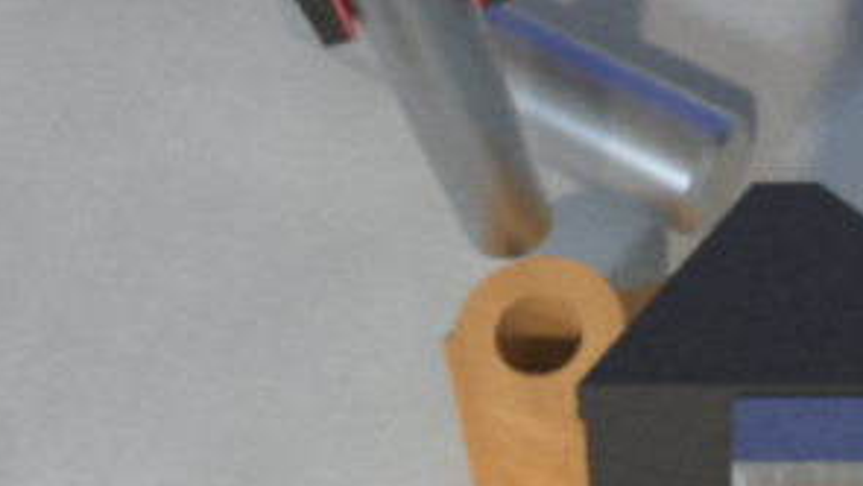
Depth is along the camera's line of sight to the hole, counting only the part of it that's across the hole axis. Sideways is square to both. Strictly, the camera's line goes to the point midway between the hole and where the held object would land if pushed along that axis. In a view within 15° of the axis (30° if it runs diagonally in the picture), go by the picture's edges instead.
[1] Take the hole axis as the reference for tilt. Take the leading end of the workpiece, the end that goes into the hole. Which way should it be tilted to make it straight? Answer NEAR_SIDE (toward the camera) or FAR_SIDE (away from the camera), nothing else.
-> NEAR_SIDE

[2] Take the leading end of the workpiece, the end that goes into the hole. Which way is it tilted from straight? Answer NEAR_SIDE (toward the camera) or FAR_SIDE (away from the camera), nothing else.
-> FAR_SIDE

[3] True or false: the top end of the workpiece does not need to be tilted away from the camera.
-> False

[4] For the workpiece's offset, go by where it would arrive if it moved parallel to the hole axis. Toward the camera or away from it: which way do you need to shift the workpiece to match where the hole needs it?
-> Toward

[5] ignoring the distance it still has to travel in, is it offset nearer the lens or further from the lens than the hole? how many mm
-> further from the lens, 12 mm

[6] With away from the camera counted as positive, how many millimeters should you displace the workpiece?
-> -12 mm
